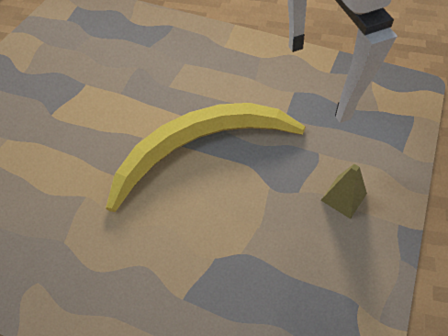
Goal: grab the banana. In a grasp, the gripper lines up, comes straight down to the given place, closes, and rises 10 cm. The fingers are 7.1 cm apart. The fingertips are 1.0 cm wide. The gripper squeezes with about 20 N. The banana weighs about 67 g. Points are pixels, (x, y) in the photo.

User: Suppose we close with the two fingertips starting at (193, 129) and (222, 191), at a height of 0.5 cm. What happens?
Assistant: A finger hits the banana on the way in.
